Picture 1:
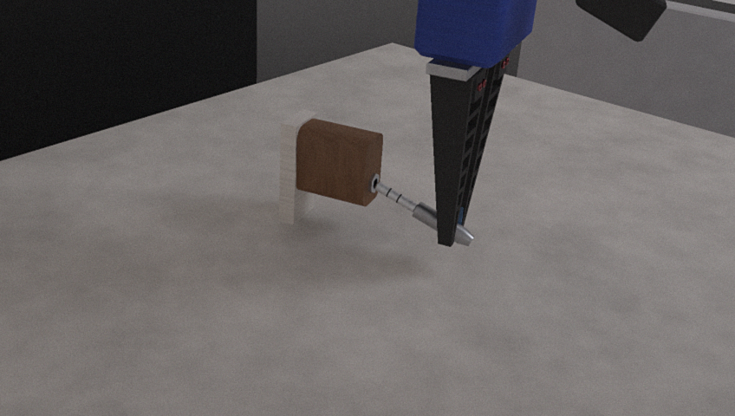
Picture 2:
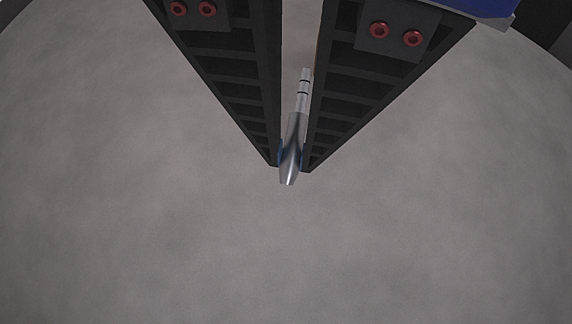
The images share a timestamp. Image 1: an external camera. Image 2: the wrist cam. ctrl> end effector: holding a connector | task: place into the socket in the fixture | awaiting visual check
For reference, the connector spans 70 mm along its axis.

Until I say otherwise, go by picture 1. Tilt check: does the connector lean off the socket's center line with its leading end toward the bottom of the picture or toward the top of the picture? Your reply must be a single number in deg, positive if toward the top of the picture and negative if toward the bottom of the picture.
17

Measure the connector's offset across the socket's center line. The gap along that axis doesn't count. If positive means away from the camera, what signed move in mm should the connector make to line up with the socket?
+18.4 mm

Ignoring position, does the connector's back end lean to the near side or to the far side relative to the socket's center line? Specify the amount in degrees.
9 degrees to the far side

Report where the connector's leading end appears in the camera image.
(376, 185)

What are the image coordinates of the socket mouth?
(375, 183)

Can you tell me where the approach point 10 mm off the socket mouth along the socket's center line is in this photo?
(389, 186)

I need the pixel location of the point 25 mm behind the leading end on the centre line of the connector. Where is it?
(409, 204)

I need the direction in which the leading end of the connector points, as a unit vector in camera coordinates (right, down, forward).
[-0.84, -0.51, 0.16]

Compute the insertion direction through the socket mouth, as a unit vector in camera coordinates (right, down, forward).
[-0.91, -0.23, 0.33]

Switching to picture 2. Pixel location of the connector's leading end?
(307, 68)

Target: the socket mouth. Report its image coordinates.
(334, 72)

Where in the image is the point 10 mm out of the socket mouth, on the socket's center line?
(332, 84)

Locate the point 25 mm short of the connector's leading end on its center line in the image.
(300, 106)

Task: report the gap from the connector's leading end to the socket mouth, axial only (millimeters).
7.5

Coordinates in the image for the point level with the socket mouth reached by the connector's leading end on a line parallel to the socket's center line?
(309, 59)

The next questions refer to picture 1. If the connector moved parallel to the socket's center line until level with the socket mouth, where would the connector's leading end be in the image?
(365, 182)
